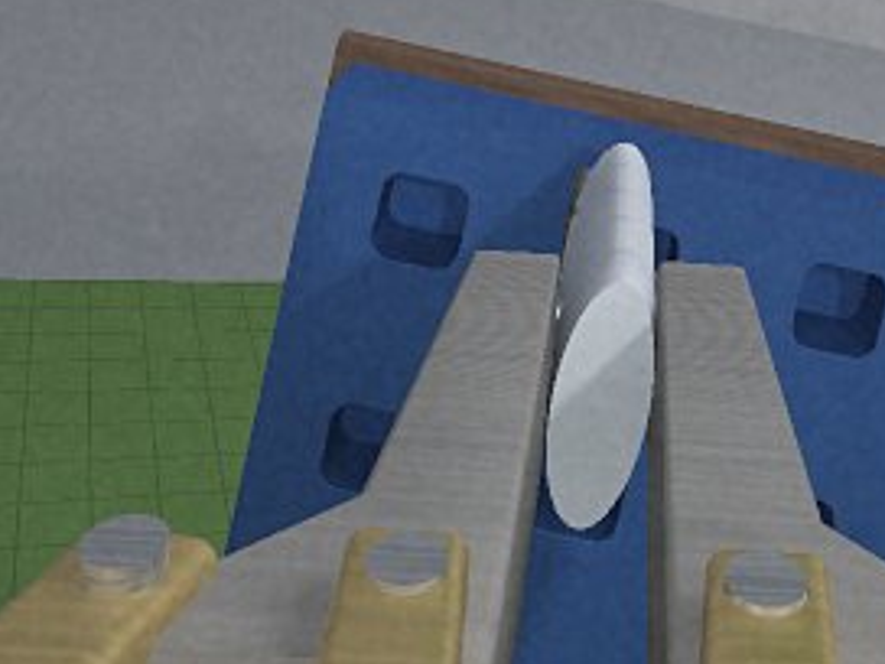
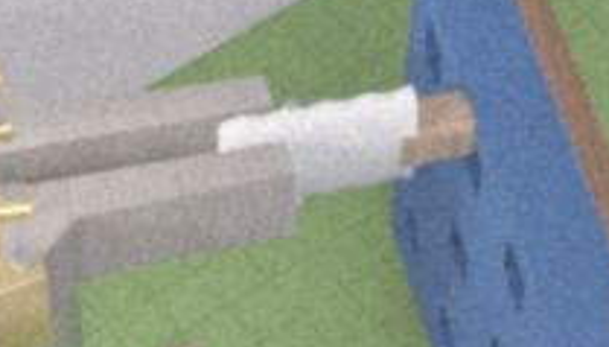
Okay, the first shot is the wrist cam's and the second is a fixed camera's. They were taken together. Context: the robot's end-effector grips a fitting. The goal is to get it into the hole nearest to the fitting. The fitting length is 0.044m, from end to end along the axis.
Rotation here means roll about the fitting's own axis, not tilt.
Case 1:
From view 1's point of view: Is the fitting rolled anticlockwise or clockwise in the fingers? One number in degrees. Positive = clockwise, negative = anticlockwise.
7
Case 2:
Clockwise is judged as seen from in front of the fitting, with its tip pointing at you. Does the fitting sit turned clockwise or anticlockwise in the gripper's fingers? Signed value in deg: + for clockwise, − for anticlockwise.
-7
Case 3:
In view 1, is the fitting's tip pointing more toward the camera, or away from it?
away
